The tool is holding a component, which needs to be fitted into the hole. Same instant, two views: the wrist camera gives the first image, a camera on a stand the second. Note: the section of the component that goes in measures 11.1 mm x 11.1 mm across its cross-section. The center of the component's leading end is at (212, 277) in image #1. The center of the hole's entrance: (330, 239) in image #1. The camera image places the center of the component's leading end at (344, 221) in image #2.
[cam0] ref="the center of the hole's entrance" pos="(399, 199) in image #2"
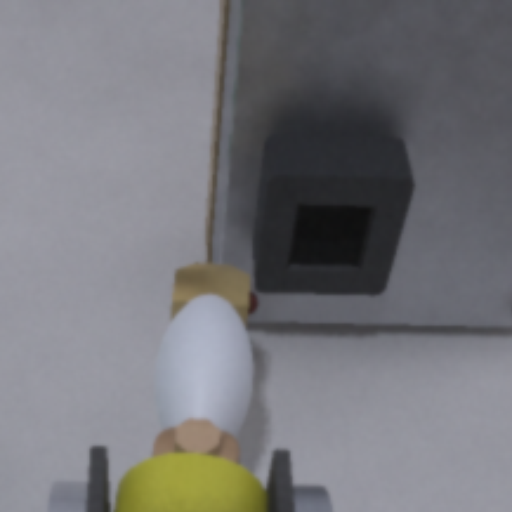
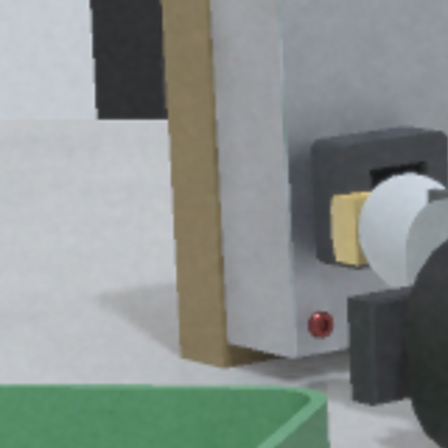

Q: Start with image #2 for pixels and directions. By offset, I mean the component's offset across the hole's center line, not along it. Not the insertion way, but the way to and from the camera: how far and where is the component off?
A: 19 mm too close to the camera
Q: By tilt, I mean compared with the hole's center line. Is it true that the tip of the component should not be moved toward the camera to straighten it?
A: No
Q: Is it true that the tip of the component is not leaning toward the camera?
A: Yes
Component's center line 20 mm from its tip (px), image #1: (204, 368)
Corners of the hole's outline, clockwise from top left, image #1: (300, 208), (372, 209), (358, 268), (290, 267)
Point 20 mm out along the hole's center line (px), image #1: (342, 324)
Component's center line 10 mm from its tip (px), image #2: (375, 227)
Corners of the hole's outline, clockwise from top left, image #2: (372, 172), (423, 164), (426, 226), (375, 235)
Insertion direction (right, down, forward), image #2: [-0.61, -0.08, 0.79]
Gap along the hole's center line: 10 mm
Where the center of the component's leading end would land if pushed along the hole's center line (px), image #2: (311, 215)
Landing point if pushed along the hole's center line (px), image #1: (211, 237)
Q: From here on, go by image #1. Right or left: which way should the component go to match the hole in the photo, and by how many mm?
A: Right, 19 mm
